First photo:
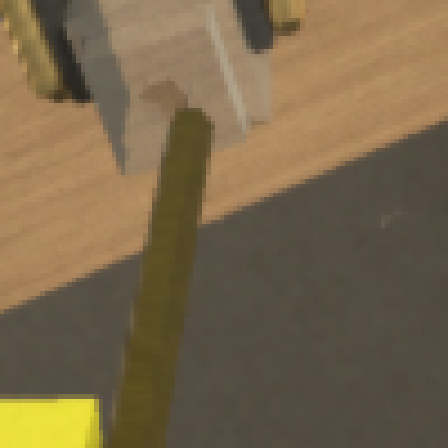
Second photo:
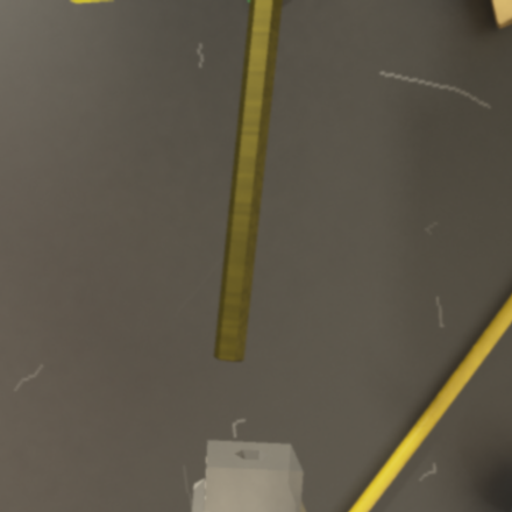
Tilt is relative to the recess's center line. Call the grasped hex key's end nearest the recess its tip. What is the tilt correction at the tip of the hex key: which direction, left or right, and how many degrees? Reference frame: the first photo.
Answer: Left, 2°
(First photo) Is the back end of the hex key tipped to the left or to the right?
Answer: left
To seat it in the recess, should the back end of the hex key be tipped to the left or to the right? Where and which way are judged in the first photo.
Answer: right
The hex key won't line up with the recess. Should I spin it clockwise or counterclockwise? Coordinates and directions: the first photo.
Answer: Spin it 11° counterclockwise.
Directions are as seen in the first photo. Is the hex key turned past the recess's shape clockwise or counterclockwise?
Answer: clockwise
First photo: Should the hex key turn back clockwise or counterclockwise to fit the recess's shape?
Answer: counterclockwise
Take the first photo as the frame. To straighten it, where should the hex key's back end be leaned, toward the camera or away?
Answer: It should be leaned toward the camera.
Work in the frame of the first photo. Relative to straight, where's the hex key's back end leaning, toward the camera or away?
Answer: It's leaning away from the camera.
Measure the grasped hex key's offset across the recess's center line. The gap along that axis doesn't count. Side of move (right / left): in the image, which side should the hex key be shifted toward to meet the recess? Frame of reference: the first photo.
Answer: Left
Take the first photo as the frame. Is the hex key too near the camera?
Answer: Yes
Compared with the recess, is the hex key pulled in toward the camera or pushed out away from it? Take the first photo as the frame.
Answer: Pulled in
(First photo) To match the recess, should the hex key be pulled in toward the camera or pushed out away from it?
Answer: Pushed out
